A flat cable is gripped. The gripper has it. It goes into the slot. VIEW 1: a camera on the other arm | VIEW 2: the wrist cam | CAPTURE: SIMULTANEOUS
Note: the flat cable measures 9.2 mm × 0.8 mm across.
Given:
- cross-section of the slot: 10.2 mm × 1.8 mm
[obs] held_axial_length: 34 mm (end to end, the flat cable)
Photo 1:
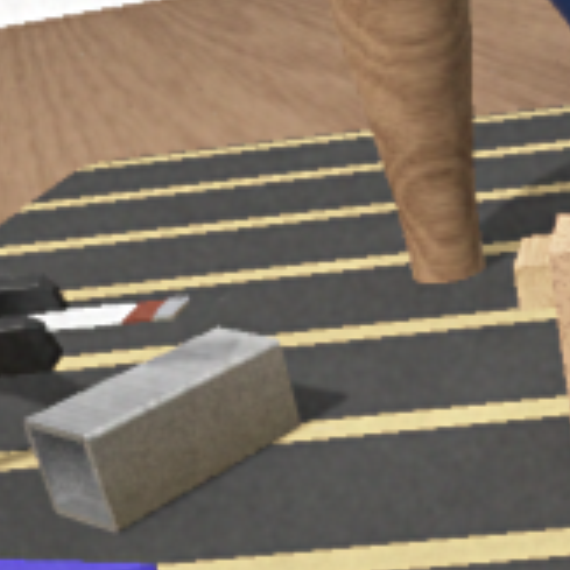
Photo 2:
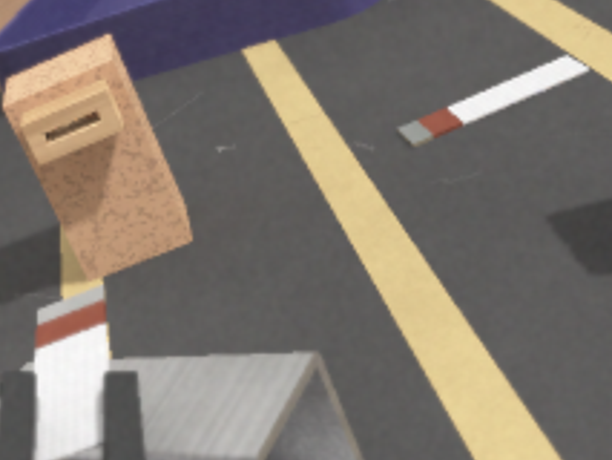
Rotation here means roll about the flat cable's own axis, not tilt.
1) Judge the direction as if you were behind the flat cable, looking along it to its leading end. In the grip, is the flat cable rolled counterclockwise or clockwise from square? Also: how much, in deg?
24 degrees counterclockwise
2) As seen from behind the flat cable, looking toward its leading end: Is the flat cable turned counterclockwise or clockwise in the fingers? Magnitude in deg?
24 degrees counterclockwise
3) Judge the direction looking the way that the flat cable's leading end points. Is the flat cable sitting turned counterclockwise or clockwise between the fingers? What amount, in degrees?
24 degrees counterclockwise
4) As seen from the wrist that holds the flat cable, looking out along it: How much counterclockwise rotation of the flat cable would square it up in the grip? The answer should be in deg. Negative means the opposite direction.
-24
